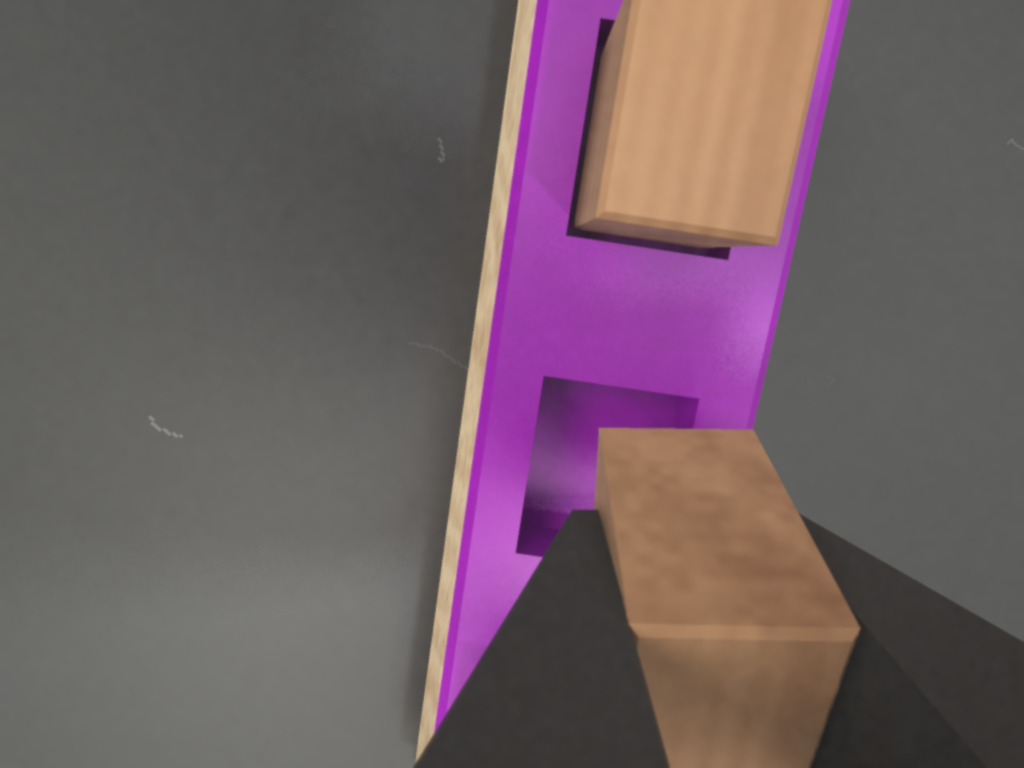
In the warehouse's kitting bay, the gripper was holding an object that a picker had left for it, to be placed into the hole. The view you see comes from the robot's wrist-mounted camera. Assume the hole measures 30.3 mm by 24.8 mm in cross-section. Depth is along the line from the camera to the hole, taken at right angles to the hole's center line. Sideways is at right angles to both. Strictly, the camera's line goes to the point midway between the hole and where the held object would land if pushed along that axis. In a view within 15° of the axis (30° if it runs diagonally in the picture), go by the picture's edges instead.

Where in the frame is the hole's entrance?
[605, 478]
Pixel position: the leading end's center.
[665, 500]
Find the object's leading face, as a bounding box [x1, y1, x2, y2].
[595, 429, 744, 564]
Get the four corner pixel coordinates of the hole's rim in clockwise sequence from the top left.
[543, 375], [699, 398], [662, 574], [515, 553]
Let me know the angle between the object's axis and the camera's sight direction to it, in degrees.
40°
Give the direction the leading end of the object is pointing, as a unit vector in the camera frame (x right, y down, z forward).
[0.03, -0.48, 0.88]
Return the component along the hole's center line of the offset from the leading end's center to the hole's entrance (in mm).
7 mm
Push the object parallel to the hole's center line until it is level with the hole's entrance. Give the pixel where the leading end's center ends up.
[655, 483]
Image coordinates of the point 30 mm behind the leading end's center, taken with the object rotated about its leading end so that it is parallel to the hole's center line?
[726, 609]
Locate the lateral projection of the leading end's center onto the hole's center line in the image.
[610, 494]
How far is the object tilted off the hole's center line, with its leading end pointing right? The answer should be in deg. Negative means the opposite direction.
8
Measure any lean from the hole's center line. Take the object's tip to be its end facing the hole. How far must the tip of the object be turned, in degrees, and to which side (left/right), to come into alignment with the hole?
8 degrees, left
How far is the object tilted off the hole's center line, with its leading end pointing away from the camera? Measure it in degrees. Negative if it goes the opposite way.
-15
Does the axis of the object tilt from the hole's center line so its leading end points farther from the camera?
No
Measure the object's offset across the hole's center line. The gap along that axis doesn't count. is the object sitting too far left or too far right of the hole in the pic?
too far right
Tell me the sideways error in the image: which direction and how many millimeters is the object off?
Right, 7 mm
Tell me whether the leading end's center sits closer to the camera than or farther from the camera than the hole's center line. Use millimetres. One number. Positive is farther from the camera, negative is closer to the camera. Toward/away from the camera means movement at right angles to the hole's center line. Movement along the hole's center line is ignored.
4
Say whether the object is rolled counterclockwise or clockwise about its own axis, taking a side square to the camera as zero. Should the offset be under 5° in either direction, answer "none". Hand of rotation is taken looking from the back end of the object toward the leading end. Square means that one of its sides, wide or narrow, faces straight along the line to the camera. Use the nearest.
Clockwise
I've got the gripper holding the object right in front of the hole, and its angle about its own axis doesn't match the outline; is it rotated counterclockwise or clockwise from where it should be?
It's rotated 8° counterclockwise from where it should be.
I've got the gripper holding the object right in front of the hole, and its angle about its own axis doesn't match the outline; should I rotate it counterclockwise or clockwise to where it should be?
Rotate it 8° clockwise.
